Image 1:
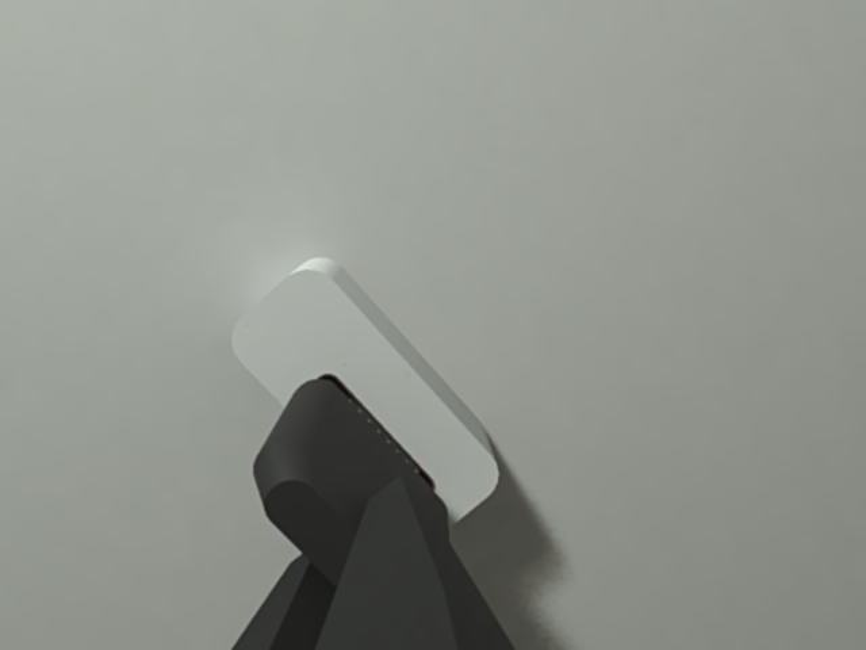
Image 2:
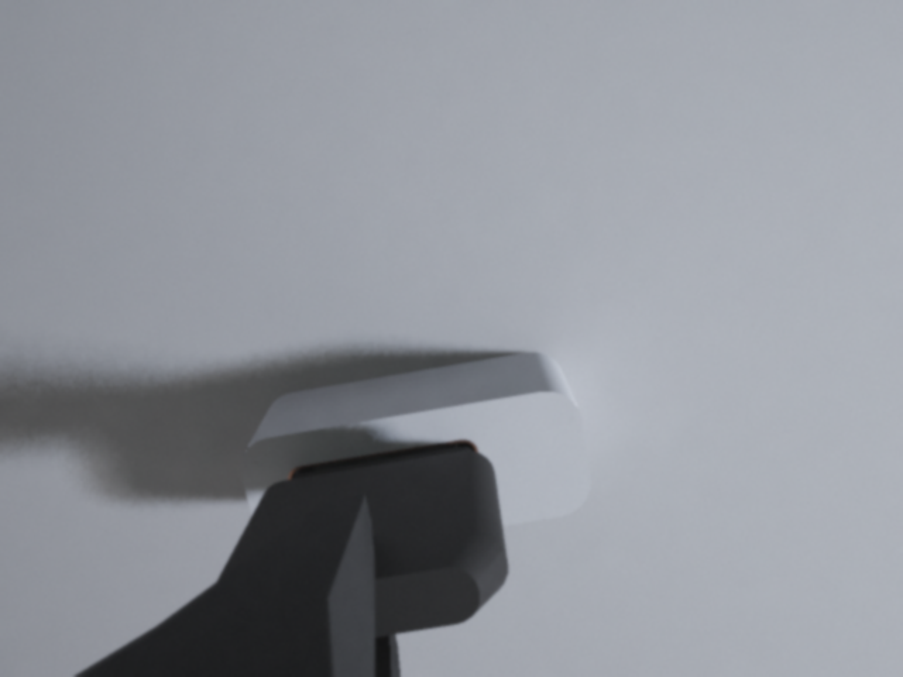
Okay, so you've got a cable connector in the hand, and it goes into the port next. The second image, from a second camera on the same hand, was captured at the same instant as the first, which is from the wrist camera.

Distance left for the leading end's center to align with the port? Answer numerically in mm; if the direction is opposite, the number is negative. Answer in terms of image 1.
0.0
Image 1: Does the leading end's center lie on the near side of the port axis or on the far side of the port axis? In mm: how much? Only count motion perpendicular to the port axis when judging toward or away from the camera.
0.0 mm
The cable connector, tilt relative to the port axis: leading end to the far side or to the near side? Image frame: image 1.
Near side
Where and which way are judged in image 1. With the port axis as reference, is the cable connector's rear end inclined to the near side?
No
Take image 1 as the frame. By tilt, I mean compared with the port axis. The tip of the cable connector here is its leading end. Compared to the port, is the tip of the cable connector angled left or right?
Right.
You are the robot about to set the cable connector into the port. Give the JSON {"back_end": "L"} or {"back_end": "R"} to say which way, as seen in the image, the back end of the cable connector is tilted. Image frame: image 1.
{"back_end": "L"}
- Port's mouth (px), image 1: [375, 438]
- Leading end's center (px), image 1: [374, 441]
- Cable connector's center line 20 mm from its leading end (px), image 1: [365, 489]
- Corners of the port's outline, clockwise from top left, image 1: [311, 388], [329, 372], [436, 486], [418, 501]
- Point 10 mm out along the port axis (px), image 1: [373, 458]
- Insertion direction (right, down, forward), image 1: [-0.05, -0.20, 0.98]
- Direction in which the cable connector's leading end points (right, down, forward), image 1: [0.00, -0.23, 0.97]
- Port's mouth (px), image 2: [383, 467]
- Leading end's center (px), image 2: [382, 471]
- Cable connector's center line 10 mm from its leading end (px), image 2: [377, 497]
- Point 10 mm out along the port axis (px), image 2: [378, 495]
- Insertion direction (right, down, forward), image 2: [-0.01, -0.29, 0.96]
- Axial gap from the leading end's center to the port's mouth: 1.6 mm
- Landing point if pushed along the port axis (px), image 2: [383, 467]
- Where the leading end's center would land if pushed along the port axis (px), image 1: [375, 438]
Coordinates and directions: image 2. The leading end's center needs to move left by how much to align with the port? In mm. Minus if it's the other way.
0.0
